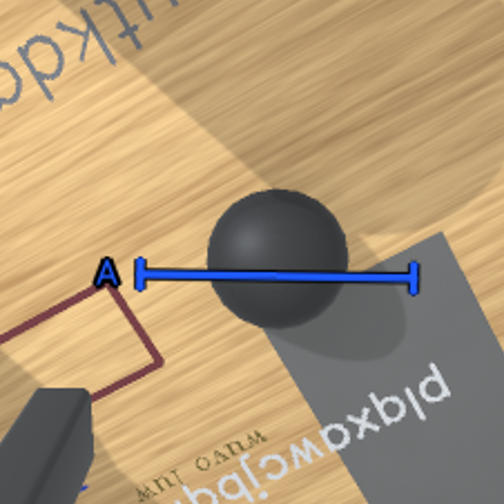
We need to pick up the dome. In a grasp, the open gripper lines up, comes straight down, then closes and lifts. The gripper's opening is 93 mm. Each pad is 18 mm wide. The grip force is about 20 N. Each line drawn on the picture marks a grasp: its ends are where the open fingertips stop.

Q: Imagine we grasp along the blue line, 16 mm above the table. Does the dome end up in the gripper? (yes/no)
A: no
